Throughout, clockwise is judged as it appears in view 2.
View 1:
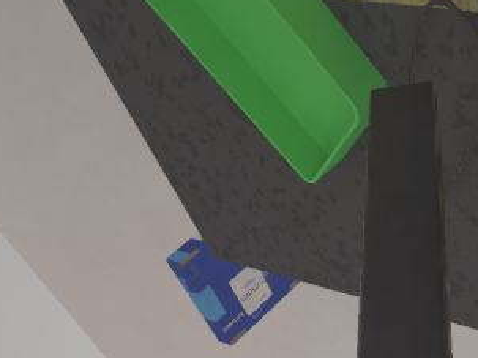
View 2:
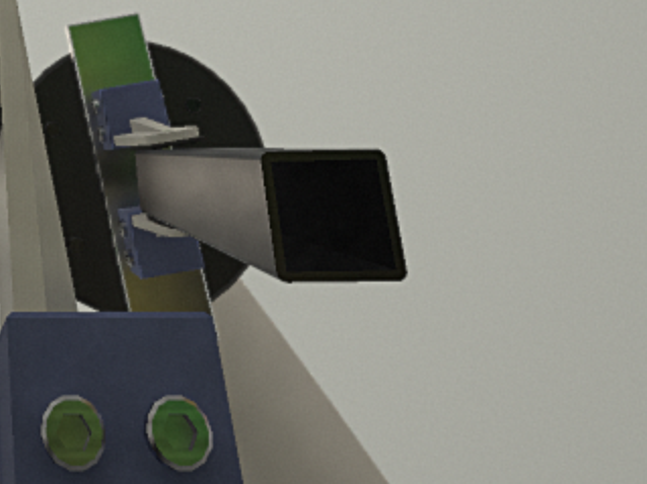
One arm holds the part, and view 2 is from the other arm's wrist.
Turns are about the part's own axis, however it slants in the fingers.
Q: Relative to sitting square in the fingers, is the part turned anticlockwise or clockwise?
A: clockwise
